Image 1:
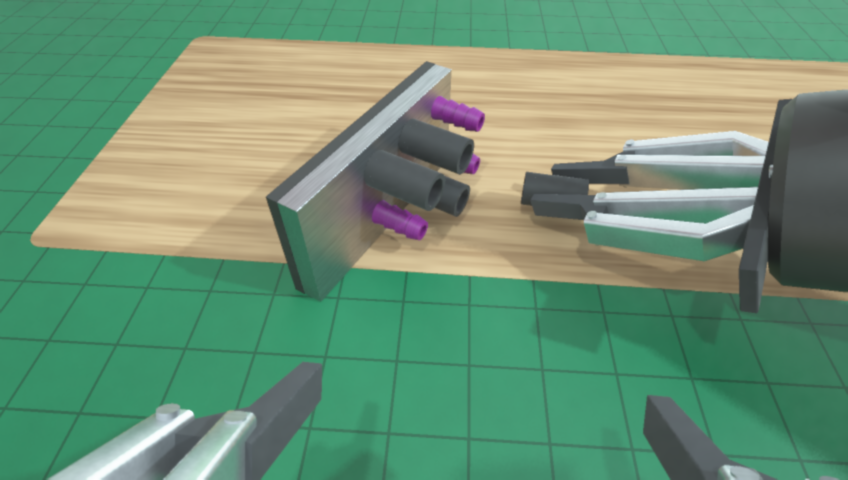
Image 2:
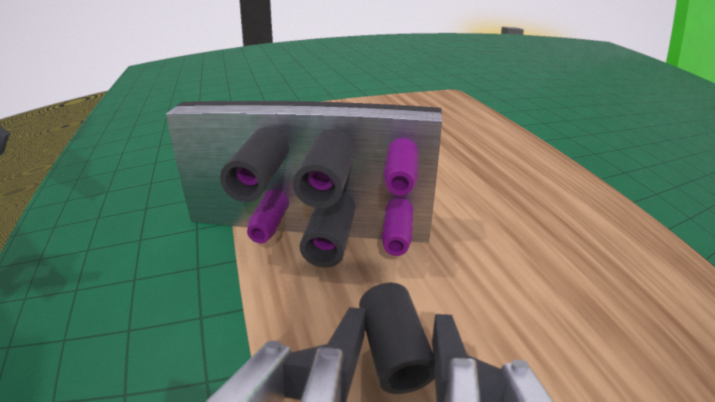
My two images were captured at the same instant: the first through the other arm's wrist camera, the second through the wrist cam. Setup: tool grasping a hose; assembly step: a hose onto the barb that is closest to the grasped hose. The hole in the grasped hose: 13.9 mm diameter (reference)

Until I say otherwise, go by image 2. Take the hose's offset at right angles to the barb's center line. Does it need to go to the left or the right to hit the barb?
right
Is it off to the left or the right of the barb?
left
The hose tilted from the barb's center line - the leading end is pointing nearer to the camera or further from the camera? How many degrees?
1° further
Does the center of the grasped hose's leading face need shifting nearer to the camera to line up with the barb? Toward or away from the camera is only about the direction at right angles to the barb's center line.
Yes
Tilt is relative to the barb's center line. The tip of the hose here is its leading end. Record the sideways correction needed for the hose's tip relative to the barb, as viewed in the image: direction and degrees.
Right, 18°
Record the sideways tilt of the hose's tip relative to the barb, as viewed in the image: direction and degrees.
Left, 18°
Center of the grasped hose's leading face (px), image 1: (523, 187)
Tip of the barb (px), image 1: (476, 166)
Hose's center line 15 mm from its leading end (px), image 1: (549, 191)
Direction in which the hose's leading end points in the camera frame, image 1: [-0.98, -0.16, 0.15]
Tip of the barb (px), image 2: (396, 246)
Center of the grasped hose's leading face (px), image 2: (384, 300)
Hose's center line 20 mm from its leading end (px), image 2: (398, 342)
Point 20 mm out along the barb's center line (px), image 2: (392, 279)
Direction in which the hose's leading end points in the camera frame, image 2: [-0.18, -0.52, 0.83]
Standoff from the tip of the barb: 30.8 mm
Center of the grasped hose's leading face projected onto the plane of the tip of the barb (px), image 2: (390, 248)
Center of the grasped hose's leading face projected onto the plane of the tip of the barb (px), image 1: (474, 169)
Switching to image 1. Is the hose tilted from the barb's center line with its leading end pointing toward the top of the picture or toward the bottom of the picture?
Down
